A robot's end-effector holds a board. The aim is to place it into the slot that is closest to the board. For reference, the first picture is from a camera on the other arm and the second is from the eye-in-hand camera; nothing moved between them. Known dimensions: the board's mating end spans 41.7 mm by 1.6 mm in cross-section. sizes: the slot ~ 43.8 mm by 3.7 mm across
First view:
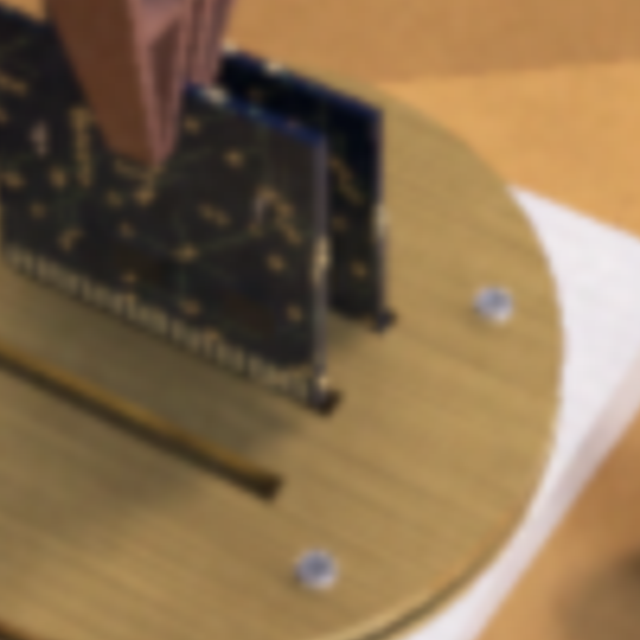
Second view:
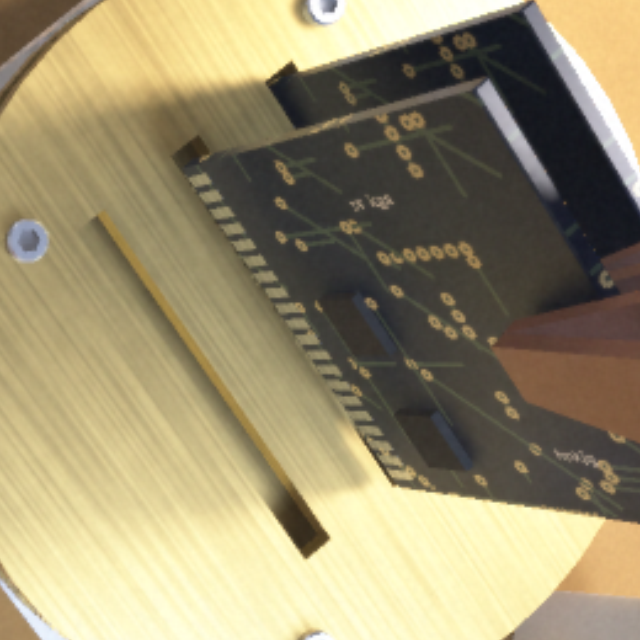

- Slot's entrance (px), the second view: (298, 316)
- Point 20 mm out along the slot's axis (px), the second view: (409, 319)
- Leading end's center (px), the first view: (160, 328)
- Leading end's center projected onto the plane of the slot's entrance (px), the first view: (161, 340)
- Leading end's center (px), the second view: (297, 328)
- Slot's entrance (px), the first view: (169, 328)
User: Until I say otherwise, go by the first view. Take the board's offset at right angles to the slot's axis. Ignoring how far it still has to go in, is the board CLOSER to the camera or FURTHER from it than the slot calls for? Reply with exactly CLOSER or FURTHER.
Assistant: CLOSER
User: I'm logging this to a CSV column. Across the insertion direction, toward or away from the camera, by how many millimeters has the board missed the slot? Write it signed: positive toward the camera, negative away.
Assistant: 1.5
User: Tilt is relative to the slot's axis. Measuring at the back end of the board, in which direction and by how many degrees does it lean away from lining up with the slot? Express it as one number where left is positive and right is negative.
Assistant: -2°
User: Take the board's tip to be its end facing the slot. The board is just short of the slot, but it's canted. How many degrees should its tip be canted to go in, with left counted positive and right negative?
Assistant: -2°
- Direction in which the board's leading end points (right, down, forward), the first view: [0.08, 0.63, 0.77]
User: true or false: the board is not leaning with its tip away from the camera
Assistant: true
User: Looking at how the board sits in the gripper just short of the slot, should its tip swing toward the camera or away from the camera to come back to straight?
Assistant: Its tip should swing 3° away from the camera.
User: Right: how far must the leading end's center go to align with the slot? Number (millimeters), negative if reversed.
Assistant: 1.0
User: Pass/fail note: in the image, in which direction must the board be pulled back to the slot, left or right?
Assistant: Right
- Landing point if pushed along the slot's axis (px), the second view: (286, 327)
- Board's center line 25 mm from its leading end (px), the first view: (150, 184)
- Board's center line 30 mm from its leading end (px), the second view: (498, 322)
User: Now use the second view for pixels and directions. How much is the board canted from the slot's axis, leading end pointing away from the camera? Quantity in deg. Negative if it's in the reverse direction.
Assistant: -3
